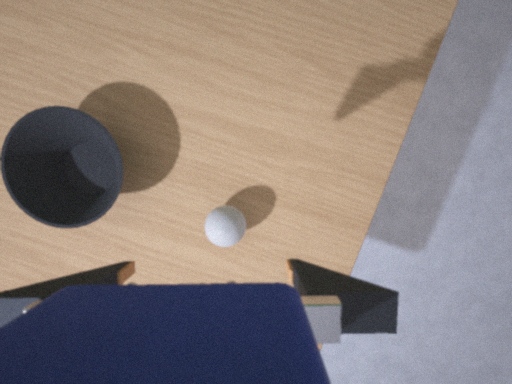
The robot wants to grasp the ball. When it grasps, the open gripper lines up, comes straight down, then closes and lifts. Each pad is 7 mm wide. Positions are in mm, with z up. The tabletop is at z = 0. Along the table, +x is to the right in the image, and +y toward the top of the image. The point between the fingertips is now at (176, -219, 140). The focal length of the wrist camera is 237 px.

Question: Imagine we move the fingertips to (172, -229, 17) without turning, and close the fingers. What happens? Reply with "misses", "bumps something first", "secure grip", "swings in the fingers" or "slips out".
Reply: secure grip
